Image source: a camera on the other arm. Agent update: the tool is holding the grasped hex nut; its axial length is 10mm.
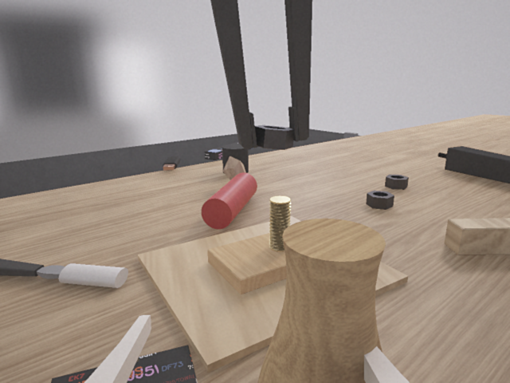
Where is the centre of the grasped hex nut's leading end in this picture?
(272, 146)

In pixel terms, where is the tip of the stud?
(280, 199)

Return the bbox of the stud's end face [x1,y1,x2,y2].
[269, 195, 290, 202]

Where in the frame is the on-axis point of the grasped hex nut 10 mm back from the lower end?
(274, 128)

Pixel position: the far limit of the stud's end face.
(280, 195)

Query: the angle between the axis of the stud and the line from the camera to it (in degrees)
71.2°

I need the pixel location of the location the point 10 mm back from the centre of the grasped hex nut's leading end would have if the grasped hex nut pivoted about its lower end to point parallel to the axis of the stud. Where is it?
(272, 127)

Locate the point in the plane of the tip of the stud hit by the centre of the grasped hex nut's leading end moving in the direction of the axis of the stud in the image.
(272, 193)

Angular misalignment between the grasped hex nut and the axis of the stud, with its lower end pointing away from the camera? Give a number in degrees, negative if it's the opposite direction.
-1.7

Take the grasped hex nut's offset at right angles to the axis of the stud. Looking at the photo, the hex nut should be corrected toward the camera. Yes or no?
Yes

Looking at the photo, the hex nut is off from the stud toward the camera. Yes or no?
No

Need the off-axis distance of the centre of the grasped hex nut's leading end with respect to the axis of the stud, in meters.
0.0103 m
